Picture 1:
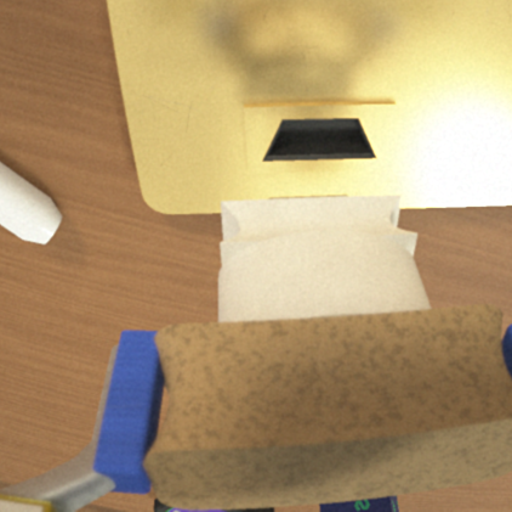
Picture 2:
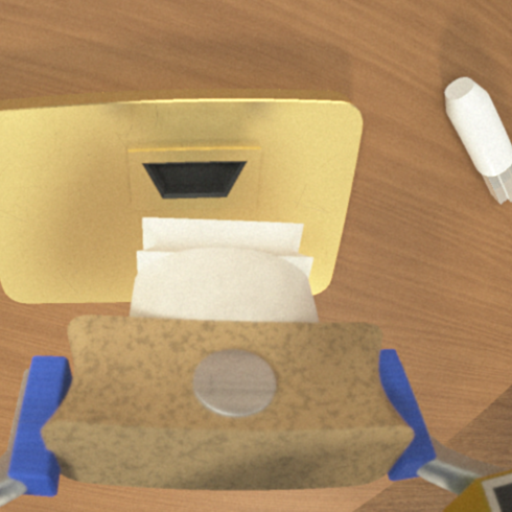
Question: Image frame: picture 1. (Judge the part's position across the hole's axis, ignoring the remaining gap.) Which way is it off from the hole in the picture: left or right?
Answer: Left
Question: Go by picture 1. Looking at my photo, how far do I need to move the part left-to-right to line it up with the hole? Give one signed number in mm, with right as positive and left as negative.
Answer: +4.4 mm
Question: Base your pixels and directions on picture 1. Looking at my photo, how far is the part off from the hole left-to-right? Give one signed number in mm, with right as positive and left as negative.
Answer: -4.4 mm
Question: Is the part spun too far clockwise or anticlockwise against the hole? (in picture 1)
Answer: clockwise
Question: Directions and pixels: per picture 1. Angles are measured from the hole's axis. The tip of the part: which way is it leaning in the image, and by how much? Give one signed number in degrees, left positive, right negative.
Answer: 4°
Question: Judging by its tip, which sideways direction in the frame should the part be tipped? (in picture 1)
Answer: Right
